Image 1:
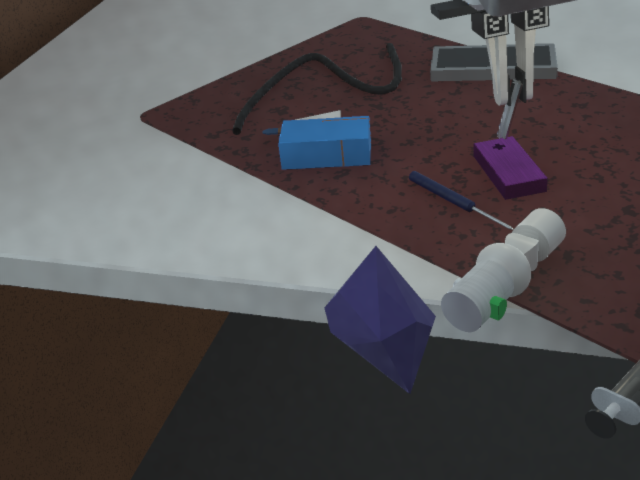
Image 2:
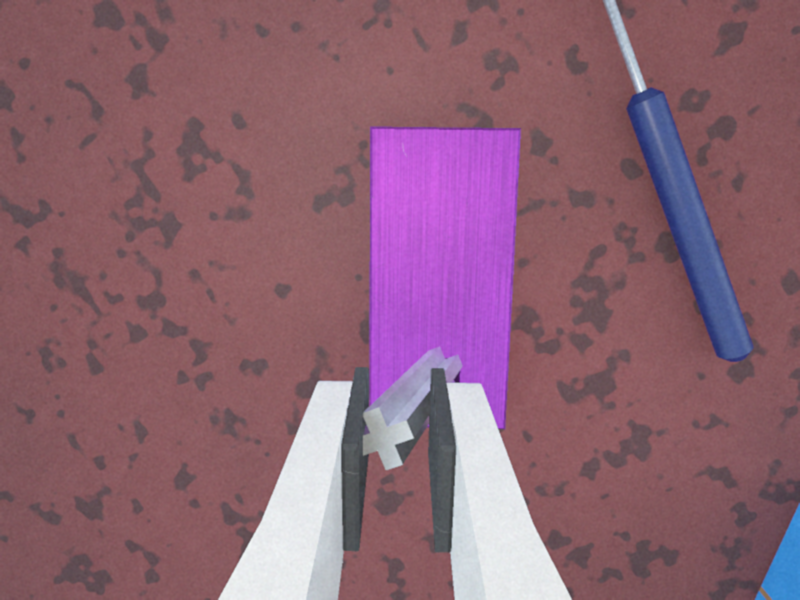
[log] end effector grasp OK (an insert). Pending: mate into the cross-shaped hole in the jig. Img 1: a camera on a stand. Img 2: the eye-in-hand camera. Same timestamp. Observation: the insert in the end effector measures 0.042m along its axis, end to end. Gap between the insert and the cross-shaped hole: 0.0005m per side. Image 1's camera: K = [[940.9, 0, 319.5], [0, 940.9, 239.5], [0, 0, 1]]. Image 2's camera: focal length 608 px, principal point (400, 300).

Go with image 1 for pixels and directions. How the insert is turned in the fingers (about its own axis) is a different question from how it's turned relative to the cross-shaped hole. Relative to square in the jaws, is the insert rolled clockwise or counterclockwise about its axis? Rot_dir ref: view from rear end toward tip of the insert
Counterclockwise
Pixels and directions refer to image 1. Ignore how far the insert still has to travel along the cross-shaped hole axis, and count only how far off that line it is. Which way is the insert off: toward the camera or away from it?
Toward the camera, 6 mm.
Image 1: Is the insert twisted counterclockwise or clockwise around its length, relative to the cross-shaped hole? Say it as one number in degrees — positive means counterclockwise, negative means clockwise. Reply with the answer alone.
25
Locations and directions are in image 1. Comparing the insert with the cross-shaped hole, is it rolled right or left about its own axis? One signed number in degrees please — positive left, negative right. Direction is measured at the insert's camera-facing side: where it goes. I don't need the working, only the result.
-25
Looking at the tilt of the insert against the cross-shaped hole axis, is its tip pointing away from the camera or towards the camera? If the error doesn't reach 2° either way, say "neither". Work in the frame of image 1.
neither
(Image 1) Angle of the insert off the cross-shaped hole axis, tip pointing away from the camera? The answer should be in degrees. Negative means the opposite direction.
0
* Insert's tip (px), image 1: (502, 136)
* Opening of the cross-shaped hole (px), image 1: (498, 146)
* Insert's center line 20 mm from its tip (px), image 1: (509, 110)
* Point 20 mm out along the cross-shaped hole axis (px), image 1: (499, 121)
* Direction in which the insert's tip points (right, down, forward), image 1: [-0.13, 0.80, 0.59]
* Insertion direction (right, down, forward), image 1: [0.09, 0.83, 0.56]
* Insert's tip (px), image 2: (441, 367)
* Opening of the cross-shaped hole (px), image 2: (439, 377)
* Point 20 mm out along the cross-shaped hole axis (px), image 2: (442, 414)
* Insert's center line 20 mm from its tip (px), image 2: (419, 394)
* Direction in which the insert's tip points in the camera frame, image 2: [0.24, -0.11, 0.96]
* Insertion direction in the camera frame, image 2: [0.03, -0.20, 0.98]
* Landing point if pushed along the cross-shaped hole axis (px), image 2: (439, 350)
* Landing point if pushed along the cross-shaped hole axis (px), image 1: (501, 150)
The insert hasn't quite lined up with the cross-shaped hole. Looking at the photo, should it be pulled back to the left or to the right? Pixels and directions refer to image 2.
It should be pulled back to the left.
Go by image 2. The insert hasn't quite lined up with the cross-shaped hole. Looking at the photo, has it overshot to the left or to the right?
It has overshot to the right.
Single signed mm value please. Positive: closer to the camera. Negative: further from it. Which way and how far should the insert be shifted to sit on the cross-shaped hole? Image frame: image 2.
-6
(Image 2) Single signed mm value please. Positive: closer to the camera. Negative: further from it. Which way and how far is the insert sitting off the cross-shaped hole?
6
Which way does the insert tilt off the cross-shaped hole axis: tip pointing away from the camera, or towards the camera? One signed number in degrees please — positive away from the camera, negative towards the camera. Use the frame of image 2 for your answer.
7
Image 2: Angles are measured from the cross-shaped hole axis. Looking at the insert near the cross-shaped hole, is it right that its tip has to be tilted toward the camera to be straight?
Yes
